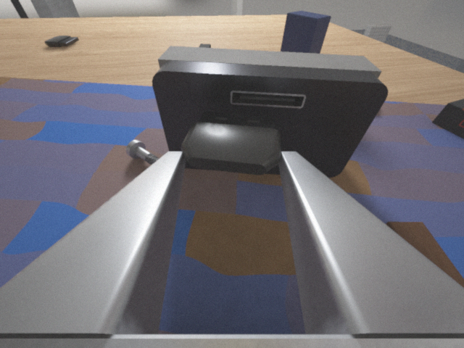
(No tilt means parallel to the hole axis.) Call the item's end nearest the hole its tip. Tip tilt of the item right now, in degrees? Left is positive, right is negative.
-5°
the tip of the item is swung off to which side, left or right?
right
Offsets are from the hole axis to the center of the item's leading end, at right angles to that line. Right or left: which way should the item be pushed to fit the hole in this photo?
It should be pushed to the right.
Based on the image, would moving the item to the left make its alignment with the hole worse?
Yes
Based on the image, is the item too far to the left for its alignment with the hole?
Yes
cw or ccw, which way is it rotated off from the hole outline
ccw
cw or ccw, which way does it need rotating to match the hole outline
cw
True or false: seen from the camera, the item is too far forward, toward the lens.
False
